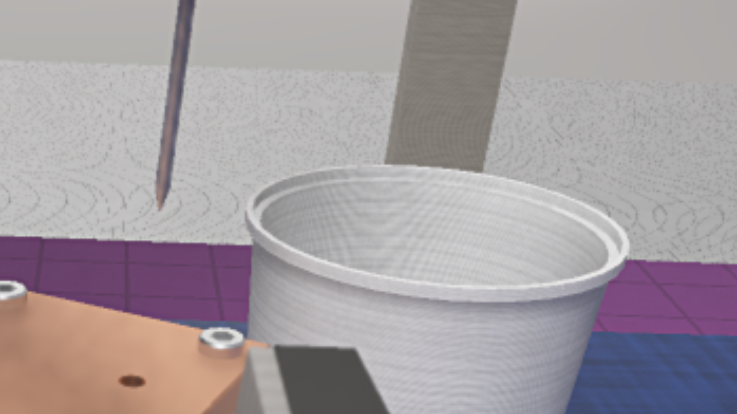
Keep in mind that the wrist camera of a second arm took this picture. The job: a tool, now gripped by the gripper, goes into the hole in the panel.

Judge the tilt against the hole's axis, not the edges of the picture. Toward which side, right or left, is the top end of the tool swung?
right

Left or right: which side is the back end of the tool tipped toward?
Right

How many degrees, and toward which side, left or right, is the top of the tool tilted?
3 degrees, right

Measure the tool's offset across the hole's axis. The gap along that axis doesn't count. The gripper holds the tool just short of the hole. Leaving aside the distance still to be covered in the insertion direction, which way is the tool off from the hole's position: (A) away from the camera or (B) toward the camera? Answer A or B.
A

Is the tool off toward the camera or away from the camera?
away from the camera

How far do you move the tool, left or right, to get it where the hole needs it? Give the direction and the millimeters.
2 mm left

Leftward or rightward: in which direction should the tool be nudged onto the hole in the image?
Leftward

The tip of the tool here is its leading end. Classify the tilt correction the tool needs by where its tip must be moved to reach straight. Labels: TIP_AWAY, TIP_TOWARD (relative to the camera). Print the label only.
TIP_TOWARD

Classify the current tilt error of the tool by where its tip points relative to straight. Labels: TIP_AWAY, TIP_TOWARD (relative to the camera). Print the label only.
TIP_AWAY
